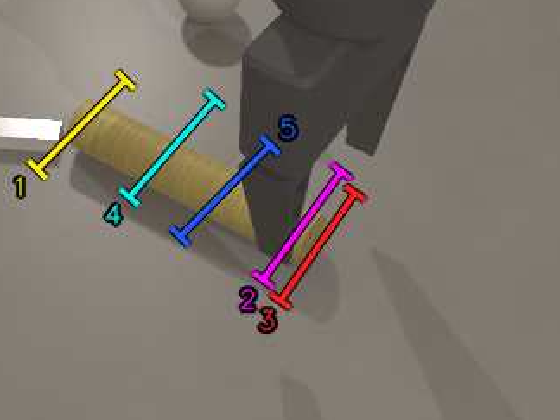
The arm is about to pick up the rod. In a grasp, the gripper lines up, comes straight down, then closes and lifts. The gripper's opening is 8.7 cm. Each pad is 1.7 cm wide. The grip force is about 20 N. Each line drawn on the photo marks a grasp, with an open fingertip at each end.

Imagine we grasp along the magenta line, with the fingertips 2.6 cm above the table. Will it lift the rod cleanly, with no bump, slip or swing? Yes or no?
No
